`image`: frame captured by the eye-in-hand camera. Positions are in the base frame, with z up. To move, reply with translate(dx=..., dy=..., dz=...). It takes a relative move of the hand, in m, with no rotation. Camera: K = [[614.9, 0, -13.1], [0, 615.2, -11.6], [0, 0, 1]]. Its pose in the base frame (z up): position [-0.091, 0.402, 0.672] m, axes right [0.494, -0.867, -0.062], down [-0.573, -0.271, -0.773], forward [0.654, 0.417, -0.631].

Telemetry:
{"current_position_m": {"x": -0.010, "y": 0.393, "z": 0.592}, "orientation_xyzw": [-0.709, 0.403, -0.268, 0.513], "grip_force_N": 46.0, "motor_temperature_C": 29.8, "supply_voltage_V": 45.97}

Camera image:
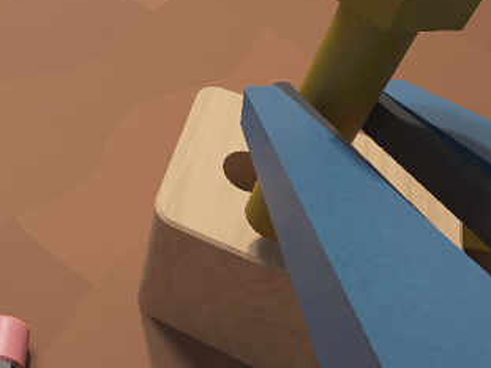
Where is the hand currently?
{"x": -0.010, "y": 0.393, "z": 0.592}
